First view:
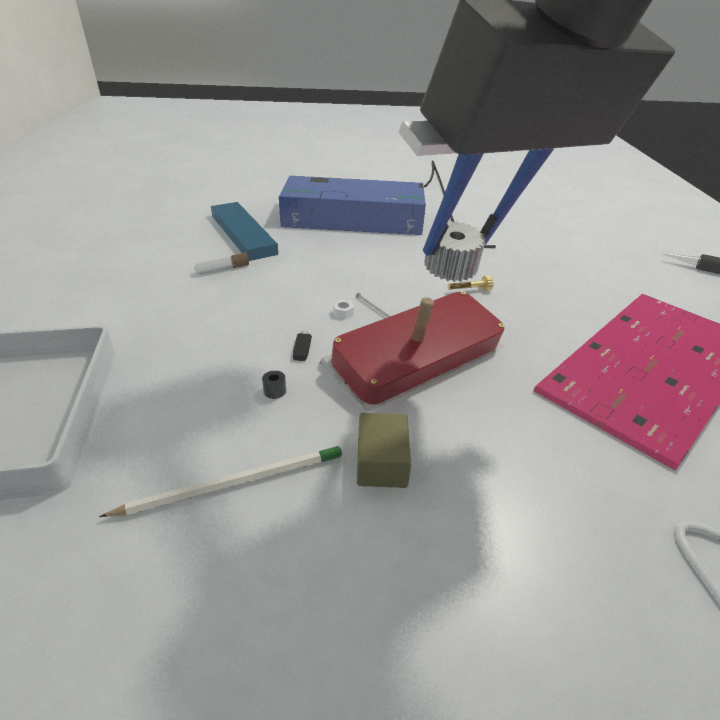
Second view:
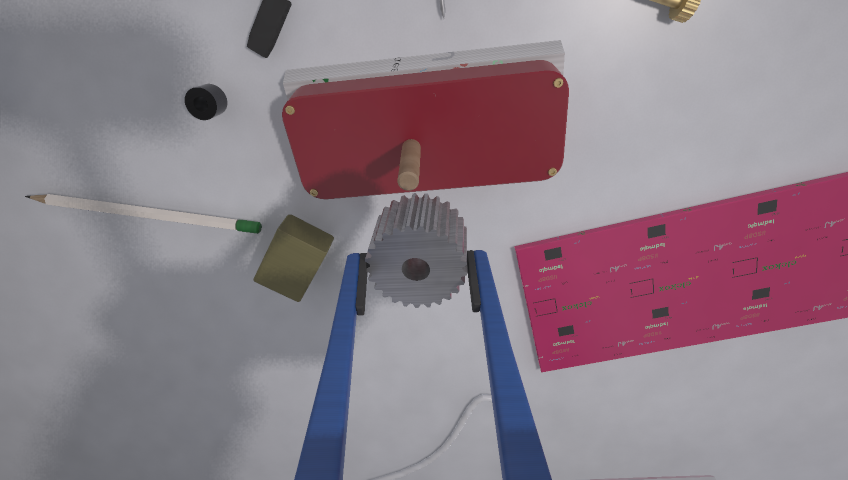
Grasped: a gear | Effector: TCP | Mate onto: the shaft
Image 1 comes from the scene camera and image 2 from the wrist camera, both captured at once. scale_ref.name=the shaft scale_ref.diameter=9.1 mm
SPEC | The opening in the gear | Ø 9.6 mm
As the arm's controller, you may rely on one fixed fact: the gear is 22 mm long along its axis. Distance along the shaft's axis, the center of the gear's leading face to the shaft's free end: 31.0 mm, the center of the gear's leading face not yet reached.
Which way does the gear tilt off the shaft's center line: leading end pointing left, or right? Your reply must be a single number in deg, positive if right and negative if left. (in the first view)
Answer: +3.8
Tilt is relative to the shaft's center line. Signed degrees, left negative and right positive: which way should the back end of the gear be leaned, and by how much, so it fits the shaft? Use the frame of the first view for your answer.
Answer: +3.8°
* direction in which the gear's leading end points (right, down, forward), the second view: [0.07, -0.55, 0.83]
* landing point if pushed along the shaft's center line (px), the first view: (439, 303)
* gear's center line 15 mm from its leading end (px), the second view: (417, 257)
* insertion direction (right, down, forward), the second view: [0.02, -0.59, 0.81]
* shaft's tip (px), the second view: (408, 182)
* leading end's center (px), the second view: (421, 233)
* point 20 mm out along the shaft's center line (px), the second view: (405, 206)
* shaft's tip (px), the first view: (427, 300)
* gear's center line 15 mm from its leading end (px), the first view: (455, 245)
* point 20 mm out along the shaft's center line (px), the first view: (434, 277)
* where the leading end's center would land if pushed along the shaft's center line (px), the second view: (422, 192)
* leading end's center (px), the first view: (450, 265)
